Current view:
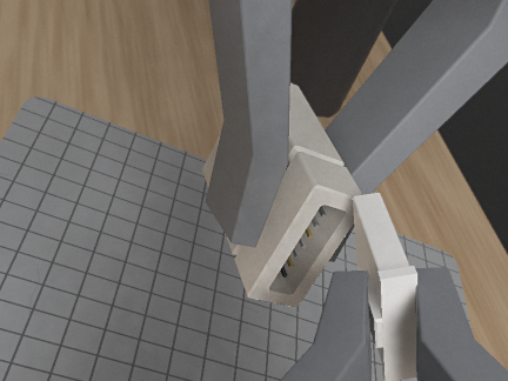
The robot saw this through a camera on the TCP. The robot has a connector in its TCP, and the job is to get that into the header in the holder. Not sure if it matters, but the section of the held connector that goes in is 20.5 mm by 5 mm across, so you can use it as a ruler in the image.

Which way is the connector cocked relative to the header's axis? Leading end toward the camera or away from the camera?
away
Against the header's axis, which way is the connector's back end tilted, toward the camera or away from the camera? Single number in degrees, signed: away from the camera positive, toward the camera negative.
-10
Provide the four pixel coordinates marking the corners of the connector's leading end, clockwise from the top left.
(351, 195), (380, 191), (383, 283), (358, 287)
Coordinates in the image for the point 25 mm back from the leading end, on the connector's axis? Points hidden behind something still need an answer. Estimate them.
(400, 331)
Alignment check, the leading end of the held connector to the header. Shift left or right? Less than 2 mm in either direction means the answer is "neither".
left
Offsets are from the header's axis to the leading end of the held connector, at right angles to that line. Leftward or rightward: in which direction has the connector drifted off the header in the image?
Rightward
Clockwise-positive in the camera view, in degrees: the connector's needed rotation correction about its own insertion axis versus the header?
35°
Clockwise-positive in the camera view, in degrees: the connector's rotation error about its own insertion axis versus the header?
-35°
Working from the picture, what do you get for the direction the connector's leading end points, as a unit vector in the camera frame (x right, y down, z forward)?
[-0.18, -0.64, 0.75]
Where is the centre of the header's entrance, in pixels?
(306, 252)
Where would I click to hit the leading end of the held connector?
(368, 241)
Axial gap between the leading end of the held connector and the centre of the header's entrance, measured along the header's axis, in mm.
3.6 mm
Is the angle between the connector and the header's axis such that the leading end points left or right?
right
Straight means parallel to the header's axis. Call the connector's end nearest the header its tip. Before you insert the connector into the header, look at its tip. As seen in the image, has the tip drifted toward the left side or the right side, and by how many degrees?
The right side, 7 degrees
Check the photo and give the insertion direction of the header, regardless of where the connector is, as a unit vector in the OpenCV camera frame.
[-0.33, -0.69, 0.64]
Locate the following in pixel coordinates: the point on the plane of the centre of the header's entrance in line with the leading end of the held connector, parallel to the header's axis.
(362, 229)
